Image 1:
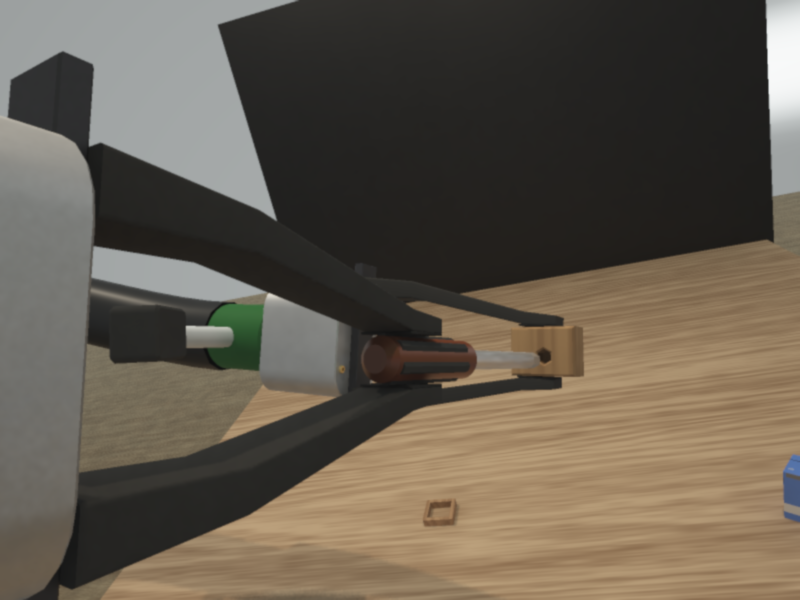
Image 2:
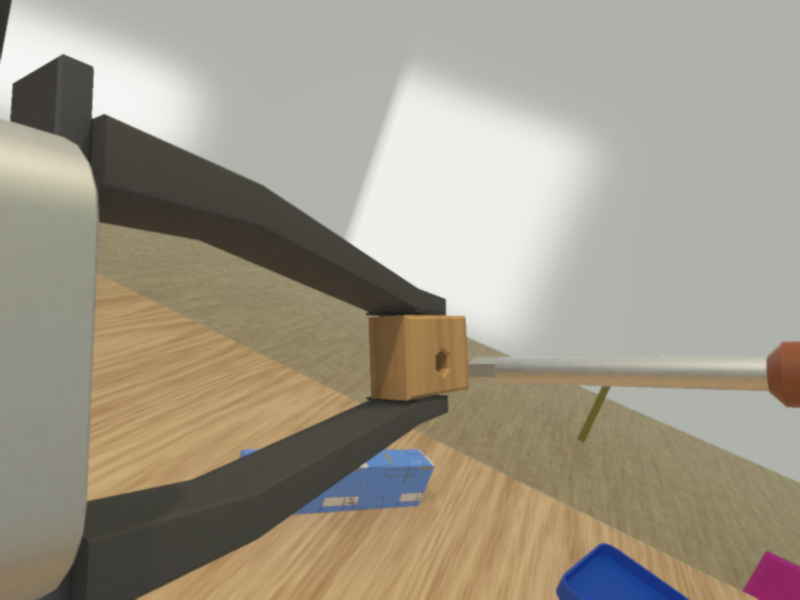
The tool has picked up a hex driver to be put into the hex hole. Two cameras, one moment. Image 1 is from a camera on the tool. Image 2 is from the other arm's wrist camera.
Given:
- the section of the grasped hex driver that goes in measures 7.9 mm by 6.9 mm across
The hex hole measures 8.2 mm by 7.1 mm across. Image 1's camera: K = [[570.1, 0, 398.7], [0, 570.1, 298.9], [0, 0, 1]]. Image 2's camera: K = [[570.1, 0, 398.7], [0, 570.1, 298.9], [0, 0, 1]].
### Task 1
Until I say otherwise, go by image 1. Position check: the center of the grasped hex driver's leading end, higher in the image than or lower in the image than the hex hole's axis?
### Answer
Lower
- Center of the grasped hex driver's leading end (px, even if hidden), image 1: (533, 360)
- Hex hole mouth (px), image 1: (543, 356)
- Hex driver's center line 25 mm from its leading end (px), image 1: (515, 360)
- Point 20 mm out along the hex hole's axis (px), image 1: (530, 356)
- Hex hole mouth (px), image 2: (443, 362)
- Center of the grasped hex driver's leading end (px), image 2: (473, 369)
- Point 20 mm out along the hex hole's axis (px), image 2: (496, 363)
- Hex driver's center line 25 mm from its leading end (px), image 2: (547, 370)
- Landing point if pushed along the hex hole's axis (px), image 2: (441, 369)
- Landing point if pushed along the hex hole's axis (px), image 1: (541, 360)
